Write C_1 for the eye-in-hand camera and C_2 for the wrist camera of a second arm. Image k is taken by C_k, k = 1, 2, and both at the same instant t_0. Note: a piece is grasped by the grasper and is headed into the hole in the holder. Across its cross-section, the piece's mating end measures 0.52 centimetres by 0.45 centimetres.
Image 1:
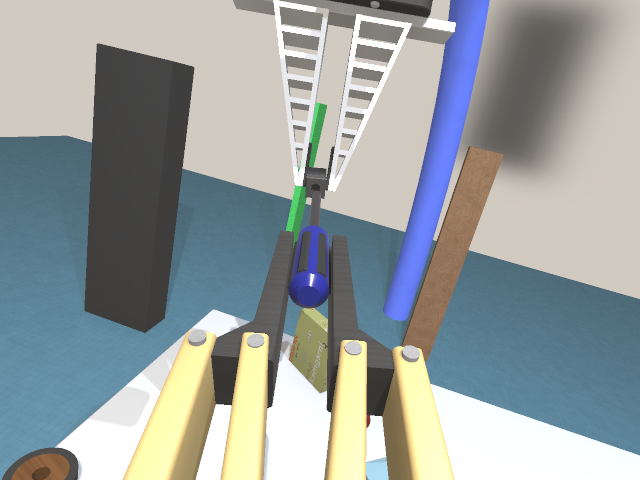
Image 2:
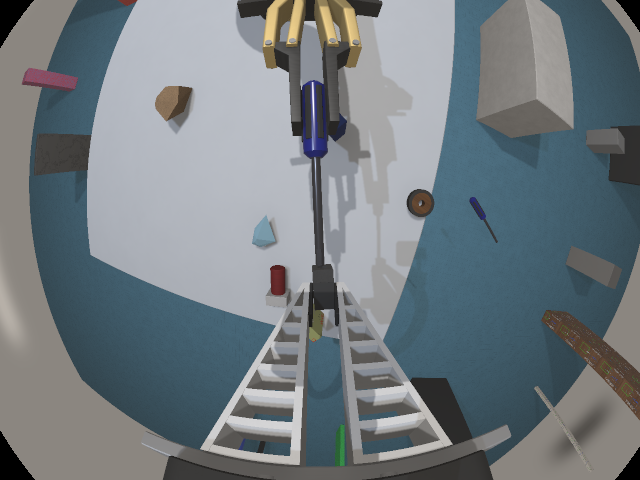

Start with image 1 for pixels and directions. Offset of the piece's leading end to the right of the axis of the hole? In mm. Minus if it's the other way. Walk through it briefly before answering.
Tip at (316, 194), hole at (315, 188)
Gap along the axis ≈ 0.2 mm
Pushed straight in, it lands at (316, 194)
Its miss has a component of 1.6 px to the right
Scale that way ≈ 1.72 px/mm
Offset = 1.6 / 1.72 = 0.9 mm
So: 0.9
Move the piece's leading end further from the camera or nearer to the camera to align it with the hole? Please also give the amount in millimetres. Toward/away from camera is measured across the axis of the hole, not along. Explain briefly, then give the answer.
Image 1: tip at (316, 194), hole at (315, 188)
Image 2: tip at (320, 265), hole at (322, 267)
Let g be the gap along the axis, d the offset away from image 1's camera, and s the offset to the right in image 1
s ≈ 0.9 mm
In image 1 it looks 3.5 mm out along the axis: 0.29 g + 0.96 d - 0.01 s = 3.5
In image 2 it looks 1.1 mm out along the axis: 0.96 g + 0.27 d - 0.02 s = 1.1
Solving: g = 0.1 mm, d = 3.6 mm
So: Nearer, 3.6 mm
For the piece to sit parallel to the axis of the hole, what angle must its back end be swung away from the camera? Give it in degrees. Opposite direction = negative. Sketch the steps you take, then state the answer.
Tip at (316, 194)
50 mm back along its center line: (314, 227)
If it were straight, that would be at (314, 227)
The difference has a component of 0.0 px further from the camera
At about 1.97 px/mm, that's 0.0 / 1.97 = 0.0 mm
Its back end leans asin(0.0 / 50) = 0° that way
So: 0
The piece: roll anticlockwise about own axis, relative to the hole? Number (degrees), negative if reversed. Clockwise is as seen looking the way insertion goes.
18
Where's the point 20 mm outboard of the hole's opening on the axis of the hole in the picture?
(314, 199)
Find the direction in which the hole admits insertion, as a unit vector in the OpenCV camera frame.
[0.02, -0.41, 0.91]
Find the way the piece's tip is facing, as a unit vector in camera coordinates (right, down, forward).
[0.02, -0.41, 0.91]
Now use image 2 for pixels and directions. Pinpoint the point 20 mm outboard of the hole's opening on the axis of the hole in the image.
(320, 232)
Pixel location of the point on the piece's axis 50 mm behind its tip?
(316, 178)
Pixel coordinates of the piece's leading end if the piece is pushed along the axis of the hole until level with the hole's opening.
(320, 265)
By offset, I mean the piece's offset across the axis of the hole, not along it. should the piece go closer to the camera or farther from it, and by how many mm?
closer to the camera, 3.6 mm
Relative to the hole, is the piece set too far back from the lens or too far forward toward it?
Too far back from the lens, 3.6 mm.
